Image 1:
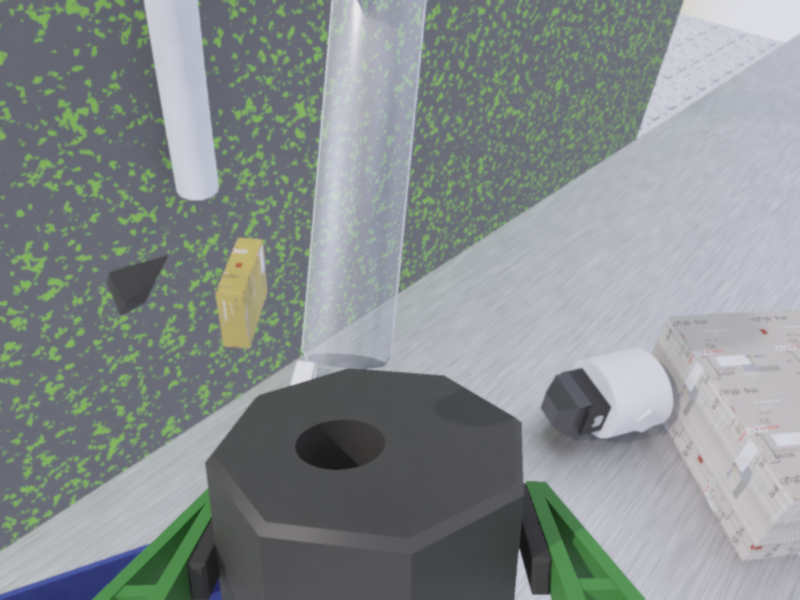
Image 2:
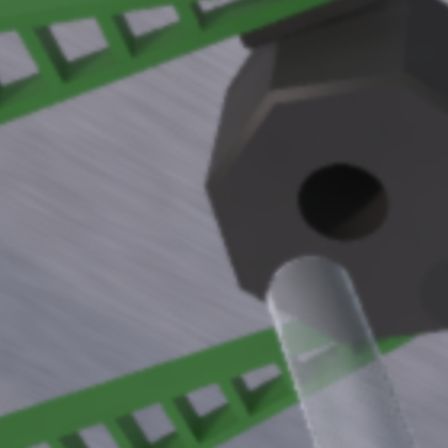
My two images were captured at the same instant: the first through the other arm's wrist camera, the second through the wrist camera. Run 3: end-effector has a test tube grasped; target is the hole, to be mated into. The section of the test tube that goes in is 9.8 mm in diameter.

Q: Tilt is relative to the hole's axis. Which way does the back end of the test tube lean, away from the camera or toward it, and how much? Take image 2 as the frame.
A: Toward the camera, 3 degrees.
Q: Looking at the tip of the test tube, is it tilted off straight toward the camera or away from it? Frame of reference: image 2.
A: Away
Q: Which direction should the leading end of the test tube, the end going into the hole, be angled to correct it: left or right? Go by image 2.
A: right
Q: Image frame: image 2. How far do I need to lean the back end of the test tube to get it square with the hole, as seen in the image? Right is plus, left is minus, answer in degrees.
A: -17°
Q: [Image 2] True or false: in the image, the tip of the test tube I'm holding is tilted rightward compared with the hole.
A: False
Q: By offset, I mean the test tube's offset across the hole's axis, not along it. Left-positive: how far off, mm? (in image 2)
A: 3.0 mm
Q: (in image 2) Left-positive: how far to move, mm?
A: -3.0 mm
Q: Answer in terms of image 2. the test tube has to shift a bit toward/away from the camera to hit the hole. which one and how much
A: toward, 3.1 mm
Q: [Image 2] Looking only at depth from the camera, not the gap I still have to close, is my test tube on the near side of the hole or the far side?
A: It's on the far side.
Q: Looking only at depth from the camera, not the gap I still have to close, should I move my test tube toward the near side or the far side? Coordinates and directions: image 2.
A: Toward the near side.
